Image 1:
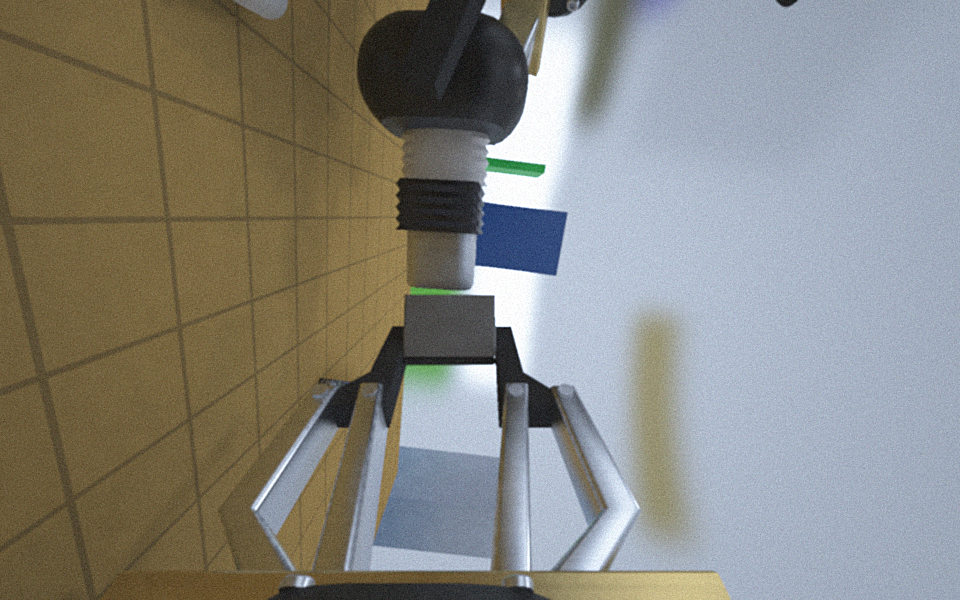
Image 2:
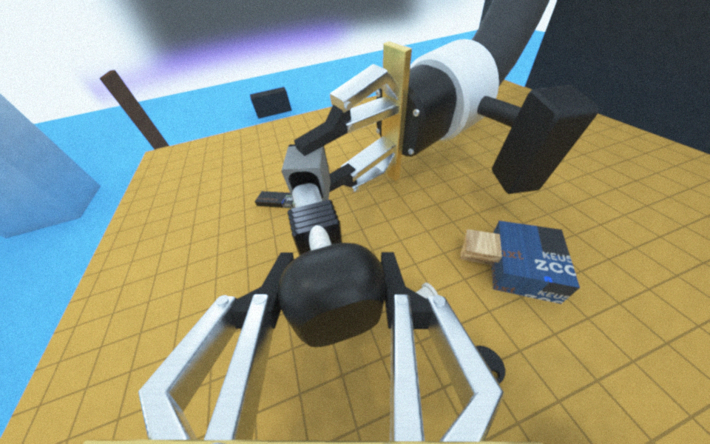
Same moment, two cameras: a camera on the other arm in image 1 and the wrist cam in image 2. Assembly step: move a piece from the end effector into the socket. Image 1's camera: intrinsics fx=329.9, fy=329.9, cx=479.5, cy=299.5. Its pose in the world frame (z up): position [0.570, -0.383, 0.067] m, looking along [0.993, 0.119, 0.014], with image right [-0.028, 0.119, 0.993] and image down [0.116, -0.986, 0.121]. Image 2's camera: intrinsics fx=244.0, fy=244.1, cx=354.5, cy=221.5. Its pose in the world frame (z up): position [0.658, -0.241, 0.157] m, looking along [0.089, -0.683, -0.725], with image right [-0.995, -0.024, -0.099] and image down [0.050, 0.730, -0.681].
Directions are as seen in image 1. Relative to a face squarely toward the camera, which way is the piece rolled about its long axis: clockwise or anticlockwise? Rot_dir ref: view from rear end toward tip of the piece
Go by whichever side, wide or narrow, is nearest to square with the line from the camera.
clockwise

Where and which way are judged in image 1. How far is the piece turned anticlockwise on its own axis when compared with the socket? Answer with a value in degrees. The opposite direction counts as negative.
-4

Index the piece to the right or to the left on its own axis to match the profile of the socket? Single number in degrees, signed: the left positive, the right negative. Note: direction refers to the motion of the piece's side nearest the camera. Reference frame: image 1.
-4

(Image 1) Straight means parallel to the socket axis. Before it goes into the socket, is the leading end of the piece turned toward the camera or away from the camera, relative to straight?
away
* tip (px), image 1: (440, 285)
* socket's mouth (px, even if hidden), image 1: (452, 298)
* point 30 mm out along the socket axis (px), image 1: (453, 227)
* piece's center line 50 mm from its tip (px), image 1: (444, 154)
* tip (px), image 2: (307, 198)
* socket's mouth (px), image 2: (306, 188)
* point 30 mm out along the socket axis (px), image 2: (299, 224)
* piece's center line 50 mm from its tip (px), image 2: (324, 259)
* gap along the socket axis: 5 mm
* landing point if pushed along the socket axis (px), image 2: (308, 193)
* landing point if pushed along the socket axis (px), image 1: (440, 298)
